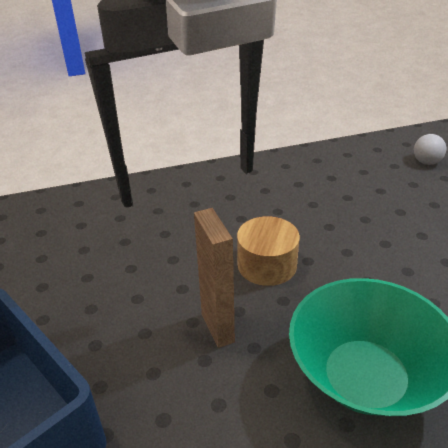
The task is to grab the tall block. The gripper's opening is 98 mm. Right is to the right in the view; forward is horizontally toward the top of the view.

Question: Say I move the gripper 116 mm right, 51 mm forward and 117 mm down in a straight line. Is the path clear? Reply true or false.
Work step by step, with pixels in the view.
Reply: Path of the gripper's tip: (189, 186) to (312, 250)
Height above the table: 138 mm to 21 mm
After 148 mm, a finger hits the cylinder at (252, 252).
Answer: false
